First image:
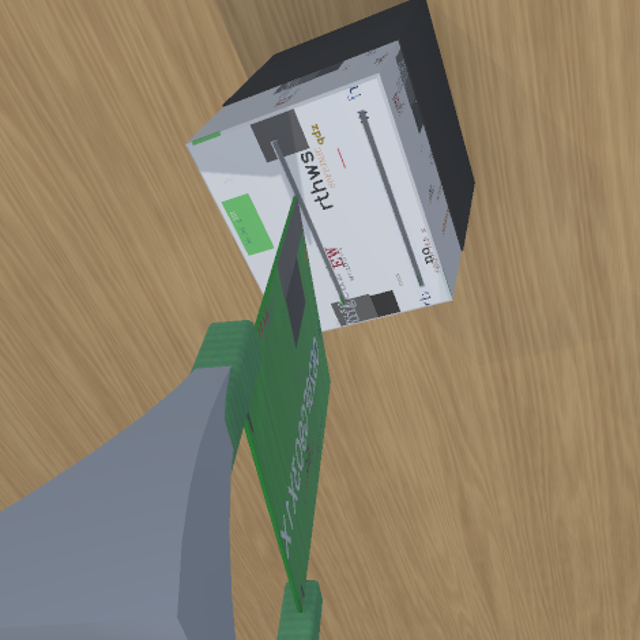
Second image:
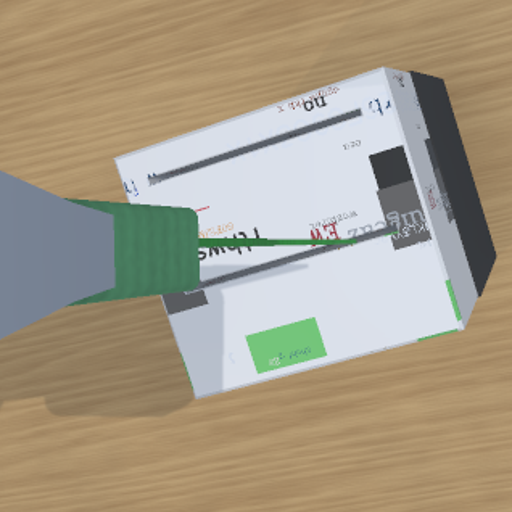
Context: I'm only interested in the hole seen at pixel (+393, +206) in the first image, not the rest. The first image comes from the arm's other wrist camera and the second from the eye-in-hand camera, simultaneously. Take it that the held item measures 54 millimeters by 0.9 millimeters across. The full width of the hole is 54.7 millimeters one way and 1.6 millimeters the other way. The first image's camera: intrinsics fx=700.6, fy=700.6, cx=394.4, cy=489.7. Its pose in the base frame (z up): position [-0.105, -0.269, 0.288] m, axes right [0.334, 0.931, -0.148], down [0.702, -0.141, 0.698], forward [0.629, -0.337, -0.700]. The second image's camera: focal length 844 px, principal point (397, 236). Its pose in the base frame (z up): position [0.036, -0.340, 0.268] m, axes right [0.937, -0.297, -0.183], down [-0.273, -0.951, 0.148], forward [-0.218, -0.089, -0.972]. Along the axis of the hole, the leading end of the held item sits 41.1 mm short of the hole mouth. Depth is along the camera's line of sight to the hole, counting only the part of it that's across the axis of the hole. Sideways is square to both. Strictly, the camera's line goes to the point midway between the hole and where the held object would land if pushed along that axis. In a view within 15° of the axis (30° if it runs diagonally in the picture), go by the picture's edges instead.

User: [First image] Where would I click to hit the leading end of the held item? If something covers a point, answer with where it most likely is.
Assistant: (314, 297)

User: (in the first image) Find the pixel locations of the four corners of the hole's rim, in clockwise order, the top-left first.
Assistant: (359, 115), (364, 113), (423, 283), (419, 284)

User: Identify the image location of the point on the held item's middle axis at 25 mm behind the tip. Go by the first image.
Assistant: (305, 344)

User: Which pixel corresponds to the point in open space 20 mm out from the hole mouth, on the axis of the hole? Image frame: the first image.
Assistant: (383, 235)

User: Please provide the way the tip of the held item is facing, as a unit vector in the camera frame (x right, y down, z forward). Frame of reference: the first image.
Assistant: [0.00, -0.67, 0.74]

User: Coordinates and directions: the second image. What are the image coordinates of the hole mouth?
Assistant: (251, 147)

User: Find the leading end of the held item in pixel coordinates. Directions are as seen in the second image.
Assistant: (216, 244)

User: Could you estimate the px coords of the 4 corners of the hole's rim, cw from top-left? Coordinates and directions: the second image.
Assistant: (150, 177), (356, 109), (358, 116), (152, 183)

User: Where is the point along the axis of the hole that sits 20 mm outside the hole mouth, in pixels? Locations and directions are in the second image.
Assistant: (217, 152)

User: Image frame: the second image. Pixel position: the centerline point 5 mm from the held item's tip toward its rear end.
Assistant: (204, 245)

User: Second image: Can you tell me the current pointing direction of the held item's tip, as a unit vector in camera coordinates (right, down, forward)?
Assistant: [0.23, 0.00, 0.97]

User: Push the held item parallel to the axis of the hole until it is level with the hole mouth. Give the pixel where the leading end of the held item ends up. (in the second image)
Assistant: (285, 217)

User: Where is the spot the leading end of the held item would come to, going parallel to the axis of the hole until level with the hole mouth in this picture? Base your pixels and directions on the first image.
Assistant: (344, 230)

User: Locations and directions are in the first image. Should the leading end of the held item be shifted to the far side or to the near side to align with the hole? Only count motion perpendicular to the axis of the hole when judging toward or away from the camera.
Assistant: near side

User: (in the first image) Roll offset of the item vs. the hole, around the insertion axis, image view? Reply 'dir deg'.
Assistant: cw 14.3

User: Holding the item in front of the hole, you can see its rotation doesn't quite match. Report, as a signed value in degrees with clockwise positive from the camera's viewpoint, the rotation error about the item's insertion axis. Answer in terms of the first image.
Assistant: +14.3 degrees

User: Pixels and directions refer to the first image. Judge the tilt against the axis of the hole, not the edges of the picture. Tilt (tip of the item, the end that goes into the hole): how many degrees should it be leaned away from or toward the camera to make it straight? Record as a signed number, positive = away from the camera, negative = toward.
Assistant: -6.1°

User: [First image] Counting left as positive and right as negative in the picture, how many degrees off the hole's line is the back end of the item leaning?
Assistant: -6.7°

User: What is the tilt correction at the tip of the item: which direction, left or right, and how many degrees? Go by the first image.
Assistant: Right, 6.7°
